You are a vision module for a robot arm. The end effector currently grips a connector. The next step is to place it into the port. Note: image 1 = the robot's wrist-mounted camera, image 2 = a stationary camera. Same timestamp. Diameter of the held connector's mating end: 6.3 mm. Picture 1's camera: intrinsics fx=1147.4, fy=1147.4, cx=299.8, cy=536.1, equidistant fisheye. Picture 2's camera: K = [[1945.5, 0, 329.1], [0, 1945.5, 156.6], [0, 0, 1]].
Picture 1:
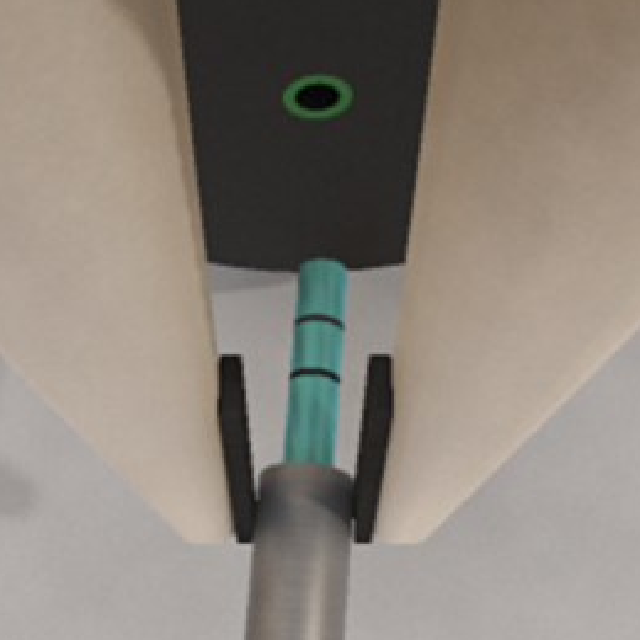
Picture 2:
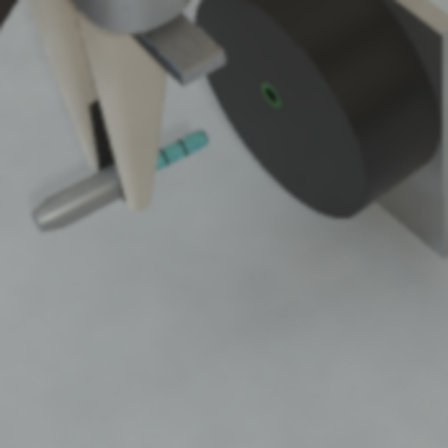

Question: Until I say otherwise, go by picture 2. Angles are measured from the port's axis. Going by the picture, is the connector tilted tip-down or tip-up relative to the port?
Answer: tip-down
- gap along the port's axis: 28.8 mm
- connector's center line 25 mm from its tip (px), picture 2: (142,168)
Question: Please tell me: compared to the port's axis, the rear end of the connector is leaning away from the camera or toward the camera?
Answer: away
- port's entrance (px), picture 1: (317,97)
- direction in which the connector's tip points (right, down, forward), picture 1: [0.08, -0.95, 0.31]
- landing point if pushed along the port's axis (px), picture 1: (310,96)
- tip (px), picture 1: (323,266)
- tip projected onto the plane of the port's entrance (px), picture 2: (269,93)
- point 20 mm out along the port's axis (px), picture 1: (326,211)
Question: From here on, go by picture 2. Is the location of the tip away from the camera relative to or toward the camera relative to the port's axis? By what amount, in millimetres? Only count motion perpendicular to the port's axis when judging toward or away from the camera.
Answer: 0.5 mm away
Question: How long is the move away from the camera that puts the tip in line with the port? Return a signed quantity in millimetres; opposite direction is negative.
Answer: -0.5
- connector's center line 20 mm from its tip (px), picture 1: (312,404)
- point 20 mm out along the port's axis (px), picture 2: (226,124)
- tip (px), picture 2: (205,136)
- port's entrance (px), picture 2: (271,95)
